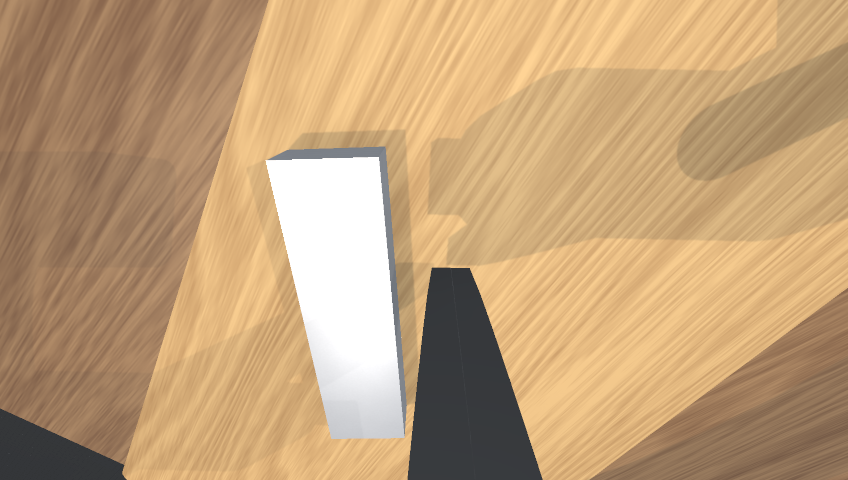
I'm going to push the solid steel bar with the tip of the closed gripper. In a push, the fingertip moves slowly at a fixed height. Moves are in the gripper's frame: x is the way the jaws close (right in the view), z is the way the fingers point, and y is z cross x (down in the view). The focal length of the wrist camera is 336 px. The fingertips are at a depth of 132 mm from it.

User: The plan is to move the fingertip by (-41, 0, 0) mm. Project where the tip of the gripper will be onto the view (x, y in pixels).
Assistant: (344, 277)

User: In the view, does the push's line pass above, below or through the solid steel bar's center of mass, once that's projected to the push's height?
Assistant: Above it

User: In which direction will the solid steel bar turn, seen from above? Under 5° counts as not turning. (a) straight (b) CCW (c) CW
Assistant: b

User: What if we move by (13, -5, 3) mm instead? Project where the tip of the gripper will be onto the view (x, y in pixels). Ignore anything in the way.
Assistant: (482, 263)
